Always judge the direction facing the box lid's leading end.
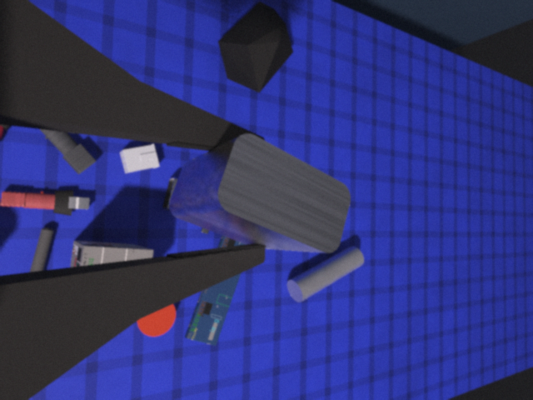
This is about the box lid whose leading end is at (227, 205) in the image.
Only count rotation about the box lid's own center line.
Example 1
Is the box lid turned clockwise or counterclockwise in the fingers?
counterclockwise
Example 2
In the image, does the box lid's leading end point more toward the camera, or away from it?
away
